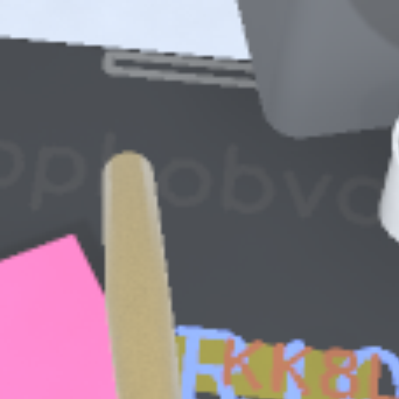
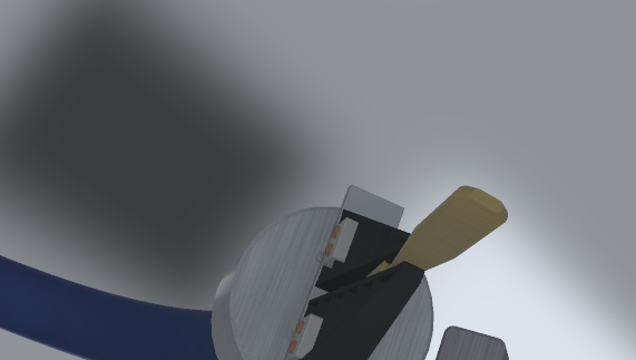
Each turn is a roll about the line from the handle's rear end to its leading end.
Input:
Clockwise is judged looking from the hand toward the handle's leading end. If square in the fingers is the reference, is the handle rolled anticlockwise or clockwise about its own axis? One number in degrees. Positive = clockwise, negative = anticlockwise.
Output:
-8

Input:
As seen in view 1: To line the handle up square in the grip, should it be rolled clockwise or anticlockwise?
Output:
Clockwise

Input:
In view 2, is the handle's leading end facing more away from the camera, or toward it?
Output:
Toward

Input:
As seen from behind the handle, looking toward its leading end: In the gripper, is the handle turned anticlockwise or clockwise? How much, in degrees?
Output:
8 degrees anticlockwise
